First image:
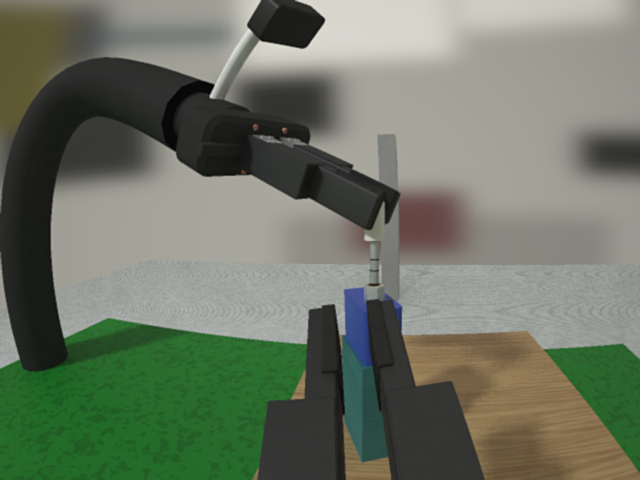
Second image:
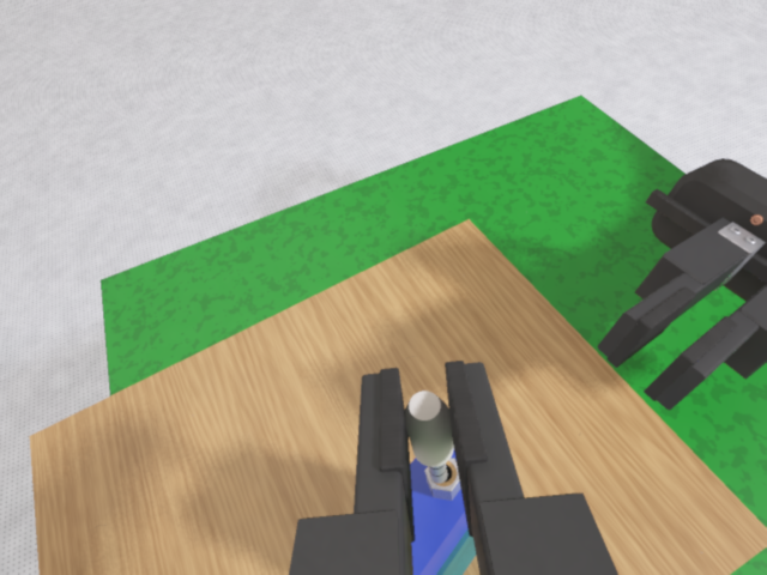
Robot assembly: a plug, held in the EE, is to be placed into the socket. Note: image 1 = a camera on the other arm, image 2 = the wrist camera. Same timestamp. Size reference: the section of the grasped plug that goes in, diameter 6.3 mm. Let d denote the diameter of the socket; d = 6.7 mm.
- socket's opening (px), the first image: (374, 284)
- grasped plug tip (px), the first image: (374, 283)
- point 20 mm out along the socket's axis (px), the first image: (373, 255)
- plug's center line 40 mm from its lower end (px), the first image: (374, 224)
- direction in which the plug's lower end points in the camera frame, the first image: [0.02, 0.99, 0.16]
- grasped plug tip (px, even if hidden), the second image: (438, 475)
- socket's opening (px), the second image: (443, 472)
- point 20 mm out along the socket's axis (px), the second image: (441, 454)
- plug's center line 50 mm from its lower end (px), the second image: (427, 421)
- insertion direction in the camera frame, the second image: [0.12, 0.60, 0.79]
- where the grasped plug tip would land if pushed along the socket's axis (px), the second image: (438, 475)
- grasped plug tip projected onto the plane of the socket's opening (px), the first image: (374, 283)
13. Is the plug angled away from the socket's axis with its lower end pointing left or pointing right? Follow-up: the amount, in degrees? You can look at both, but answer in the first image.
left, 1°
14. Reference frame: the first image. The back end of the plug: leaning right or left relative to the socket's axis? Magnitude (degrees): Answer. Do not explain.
right, 1°
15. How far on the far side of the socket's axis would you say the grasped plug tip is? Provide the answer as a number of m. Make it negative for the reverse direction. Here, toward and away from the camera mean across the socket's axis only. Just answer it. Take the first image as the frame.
0.0020
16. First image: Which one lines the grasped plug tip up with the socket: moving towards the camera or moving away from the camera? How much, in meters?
towards, 0.0020 m
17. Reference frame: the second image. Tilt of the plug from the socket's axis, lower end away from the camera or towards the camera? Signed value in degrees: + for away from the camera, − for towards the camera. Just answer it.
-1
